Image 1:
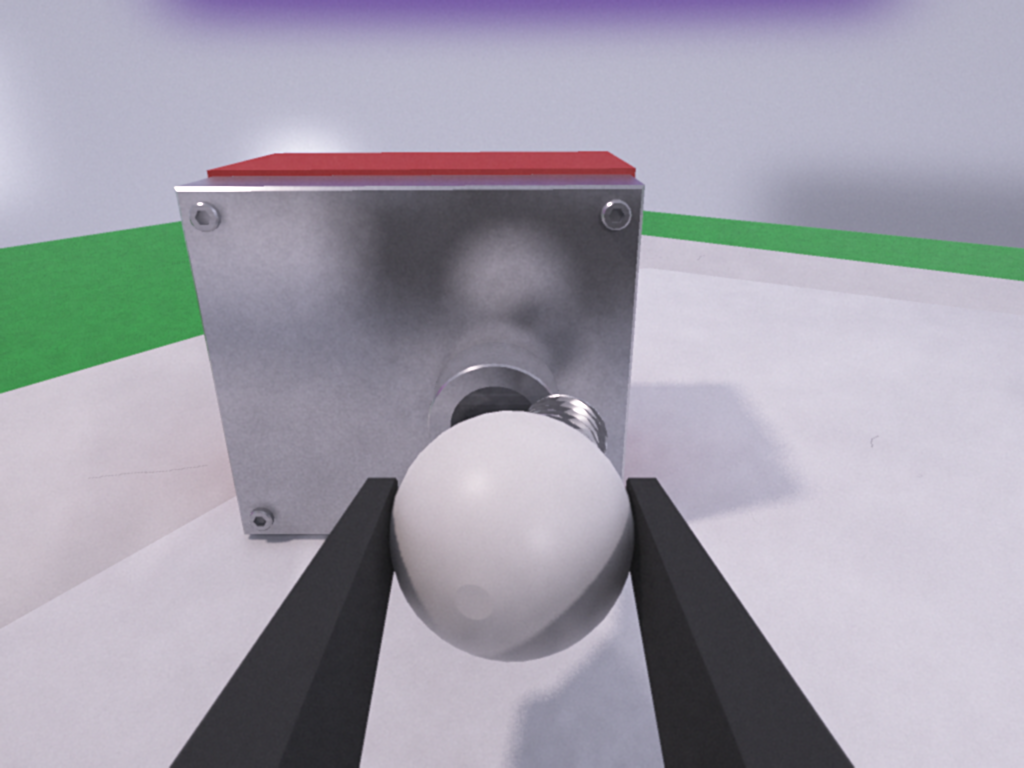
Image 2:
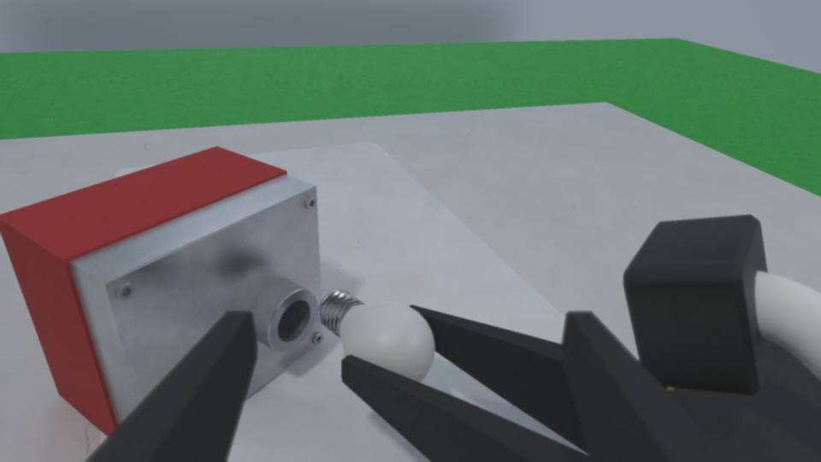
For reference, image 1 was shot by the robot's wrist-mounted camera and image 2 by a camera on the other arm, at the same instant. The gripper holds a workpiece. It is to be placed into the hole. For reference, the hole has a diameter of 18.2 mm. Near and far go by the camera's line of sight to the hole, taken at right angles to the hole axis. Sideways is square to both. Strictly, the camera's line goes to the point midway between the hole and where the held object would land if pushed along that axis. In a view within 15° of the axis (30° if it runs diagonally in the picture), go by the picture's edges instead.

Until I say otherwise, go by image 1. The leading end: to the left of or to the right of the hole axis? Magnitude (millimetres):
right, 13.5 mm
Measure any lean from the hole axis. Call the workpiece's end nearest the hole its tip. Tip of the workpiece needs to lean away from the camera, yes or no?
No
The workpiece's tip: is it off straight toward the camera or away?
Away, by 7°.
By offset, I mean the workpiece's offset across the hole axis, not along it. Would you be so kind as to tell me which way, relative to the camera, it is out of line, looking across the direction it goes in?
Toward the camera
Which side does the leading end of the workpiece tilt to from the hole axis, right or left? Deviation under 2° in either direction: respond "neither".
right
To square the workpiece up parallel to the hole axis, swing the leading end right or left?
left
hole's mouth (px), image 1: x=495, y=427
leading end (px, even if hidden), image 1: x=564, y=434
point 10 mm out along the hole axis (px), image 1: x=493, y=451
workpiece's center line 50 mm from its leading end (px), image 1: x=483, y=584
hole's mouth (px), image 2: x=294, y=321
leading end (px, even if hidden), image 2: x=334, y=307
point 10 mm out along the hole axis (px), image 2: x=312, y=330
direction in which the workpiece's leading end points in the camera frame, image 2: [-0.64, -0.30, 0.71]
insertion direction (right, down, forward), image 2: [-0.82, -0.31, 0.49]
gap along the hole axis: 9.5 mm
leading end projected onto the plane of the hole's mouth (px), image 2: x=317, y=299
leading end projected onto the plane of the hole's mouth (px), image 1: x=561, y=412
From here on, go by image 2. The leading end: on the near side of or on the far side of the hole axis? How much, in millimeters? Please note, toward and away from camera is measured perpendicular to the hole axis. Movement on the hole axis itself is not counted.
far side, 6.7 mm
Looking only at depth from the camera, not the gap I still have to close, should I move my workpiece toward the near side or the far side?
Toward the near side.
